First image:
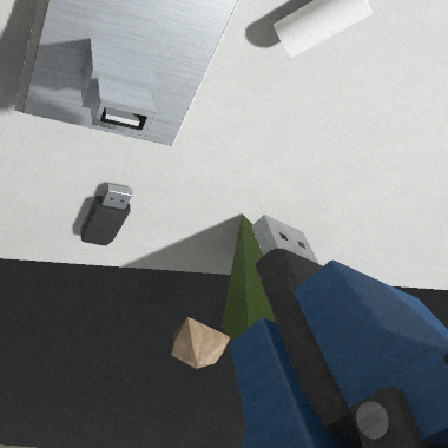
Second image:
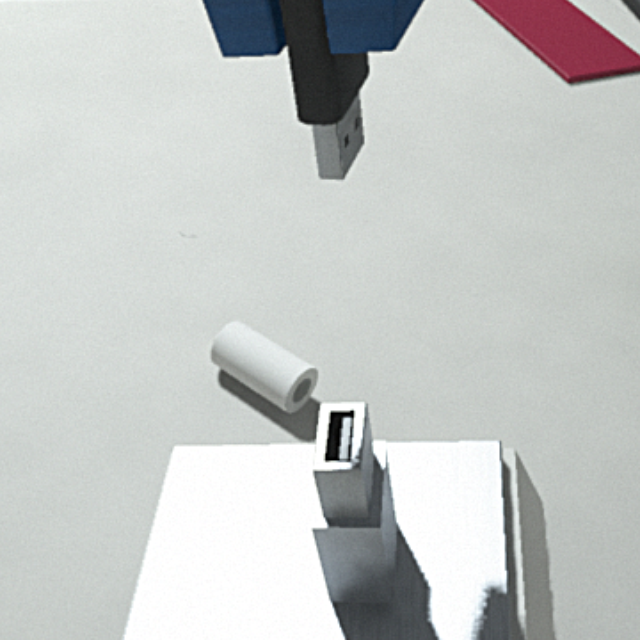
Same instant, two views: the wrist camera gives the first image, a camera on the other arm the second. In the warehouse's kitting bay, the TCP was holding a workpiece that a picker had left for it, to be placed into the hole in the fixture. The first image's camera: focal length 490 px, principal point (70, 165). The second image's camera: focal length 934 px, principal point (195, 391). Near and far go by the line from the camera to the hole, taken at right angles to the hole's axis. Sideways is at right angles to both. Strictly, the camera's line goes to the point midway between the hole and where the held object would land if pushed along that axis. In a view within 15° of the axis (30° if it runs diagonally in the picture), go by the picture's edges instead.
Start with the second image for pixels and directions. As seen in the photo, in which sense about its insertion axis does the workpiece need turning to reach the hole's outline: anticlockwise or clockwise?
anticlockwise
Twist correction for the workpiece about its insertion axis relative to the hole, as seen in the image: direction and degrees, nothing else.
counterclockwise 14°
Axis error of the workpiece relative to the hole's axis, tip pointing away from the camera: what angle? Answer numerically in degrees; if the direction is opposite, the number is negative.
0
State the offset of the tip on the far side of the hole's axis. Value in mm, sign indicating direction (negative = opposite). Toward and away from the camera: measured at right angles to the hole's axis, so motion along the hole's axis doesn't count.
34.3
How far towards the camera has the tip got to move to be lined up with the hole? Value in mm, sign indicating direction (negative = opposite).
34.3
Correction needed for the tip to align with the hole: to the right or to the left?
Left
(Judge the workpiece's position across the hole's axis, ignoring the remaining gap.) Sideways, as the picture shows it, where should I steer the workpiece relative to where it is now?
Further left
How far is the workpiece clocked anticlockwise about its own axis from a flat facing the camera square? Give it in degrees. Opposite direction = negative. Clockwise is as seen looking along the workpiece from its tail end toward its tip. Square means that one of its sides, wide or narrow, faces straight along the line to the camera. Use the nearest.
-22
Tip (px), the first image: (277, 228)
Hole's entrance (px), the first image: (123, 118)
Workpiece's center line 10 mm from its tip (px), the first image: (292, 261)
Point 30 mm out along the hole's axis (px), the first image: (135, 187)
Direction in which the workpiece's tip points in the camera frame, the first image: [0.01, -0.61, 0.79]
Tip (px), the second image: (342, 161)
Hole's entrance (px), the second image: (339, 435)
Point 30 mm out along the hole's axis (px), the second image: (313, 301)
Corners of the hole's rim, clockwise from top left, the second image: (329, 409), (355, 409), (351, 462), (322, 462)
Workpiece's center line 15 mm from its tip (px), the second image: (332, 81)
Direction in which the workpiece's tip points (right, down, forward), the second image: [0.21, 0.70, 0.68]
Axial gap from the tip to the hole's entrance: 32.0 mm
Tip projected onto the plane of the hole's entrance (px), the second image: (363, 302)
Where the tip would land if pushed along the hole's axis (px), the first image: (238, 151)
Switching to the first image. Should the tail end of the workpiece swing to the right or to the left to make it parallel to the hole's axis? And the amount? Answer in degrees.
1 deg right
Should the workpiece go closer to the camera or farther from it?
Closer
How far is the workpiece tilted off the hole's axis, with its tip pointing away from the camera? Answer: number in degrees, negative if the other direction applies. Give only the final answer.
-1
